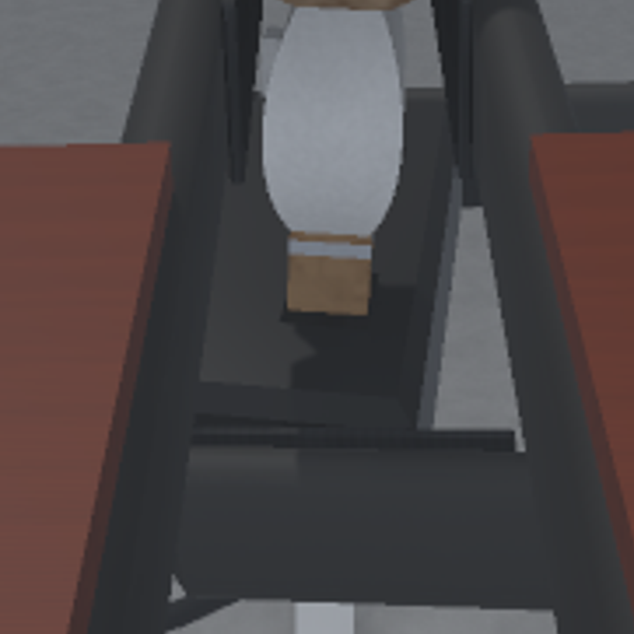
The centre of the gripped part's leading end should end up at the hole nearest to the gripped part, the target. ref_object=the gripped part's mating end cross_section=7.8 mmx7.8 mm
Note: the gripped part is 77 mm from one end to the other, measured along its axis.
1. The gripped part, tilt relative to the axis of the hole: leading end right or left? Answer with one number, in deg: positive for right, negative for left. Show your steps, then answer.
Leading end at x=330, y=292
20 mm back along its center line: x=338, y=105
If it were straight, that would be at x=324, y=116
The difference has a component of 14.2 px right
At about 10.46 px/mm, that's 14.2 / 10.46 = 1.4 mm
Its back end leans asin(1.4 / 20) = 4° that way, so its leading end points left
=> -4
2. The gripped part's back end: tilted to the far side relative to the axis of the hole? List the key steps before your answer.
If it were straight, the gripped part would be seen about 53° from end-on
It's seen about 60° from end-on
Its back end leans 60 - 53 = 7° to the far side, so its leading end points to the near side
=> yes
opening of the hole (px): x=330, y=297
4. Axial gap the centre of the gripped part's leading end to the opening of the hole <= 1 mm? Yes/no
yes
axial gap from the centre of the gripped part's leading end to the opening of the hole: 0.8 mm
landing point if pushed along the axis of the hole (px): x=330, y=299
